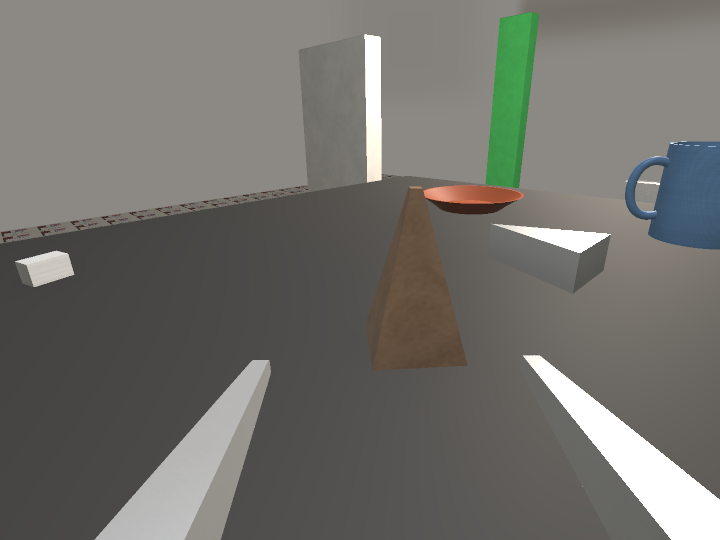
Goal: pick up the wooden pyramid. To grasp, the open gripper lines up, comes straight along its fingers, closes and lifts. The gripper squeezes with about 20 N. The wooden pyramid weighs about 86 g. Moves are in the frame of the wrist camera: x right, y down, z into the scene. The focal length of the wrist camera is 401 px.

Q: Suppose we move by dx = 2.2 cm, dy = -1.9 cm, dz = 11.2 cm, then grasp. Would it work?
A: Yes.
